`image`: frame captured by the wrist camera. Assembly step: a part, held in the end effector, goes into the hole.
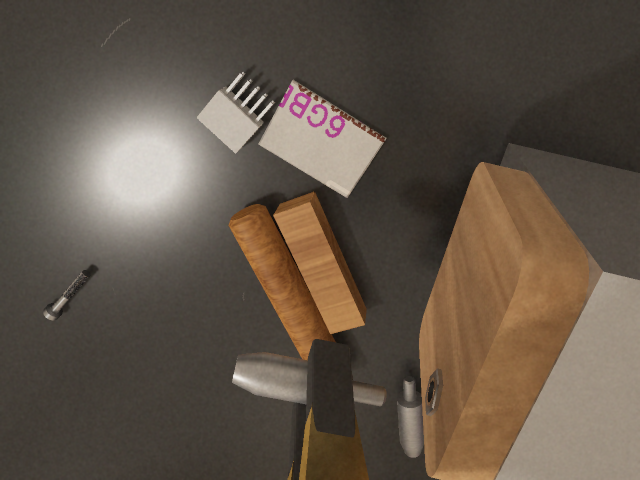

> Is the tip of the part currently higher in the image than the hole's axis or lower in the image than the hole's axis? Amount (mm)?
lower, 5 mm
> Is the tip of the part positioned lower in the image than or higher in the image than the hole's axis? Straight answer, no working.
lower
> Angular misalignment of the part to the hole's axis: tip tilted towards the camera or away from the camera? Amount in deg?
away, 8.2°
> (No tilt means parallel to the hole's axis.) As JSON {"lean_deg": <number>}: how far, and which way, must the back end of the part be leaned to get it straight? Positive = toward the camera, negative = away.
{"lean_deg": -8.2}
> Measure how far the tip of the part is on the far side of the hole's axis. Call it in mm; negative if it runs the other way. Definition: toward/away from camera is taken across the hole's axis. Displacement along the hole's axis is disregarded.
3
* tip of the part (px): (384, 396)
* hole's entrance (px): (430, 391)
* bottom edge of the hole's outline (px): (428, 402)
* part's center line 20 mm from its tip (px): (315, 383)
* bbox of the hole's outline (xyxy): [427, 380, 434, 402]
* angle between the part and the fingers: 90.0°
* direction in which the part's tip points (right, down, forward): [0.97, 0.22, 0.11]
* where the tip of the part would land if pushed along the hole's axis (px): (425, 407)
